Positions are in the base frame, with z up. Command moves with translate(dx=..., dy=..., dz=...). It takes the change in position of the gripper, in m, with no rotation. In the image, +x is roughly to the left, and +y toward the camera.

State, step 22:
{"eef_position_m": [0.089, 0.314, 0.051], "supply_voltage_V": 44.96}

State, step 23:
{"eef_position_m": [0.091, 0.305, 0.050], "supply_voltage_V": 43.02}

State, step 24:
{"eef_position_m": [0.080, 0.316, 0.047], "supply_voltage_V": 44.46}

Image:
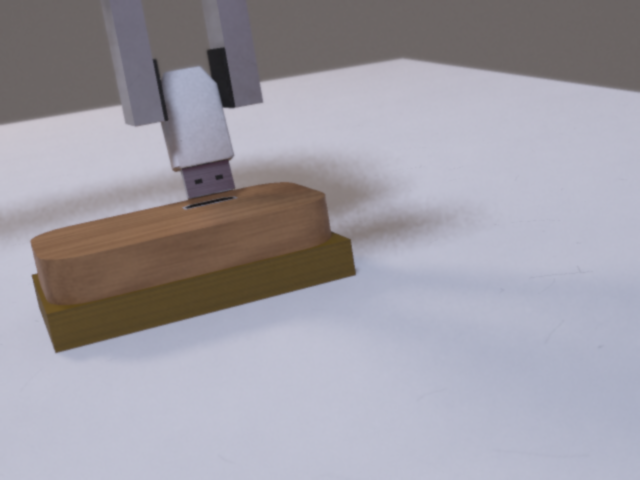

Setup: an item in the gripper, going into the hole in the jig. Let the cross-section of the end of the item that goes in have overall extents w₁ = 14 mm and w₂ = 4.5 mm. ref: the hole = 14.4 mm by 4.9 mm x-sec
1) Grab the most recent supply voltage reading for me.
44.46 V
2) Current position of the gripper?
[0.080, 0.316, 0.047]
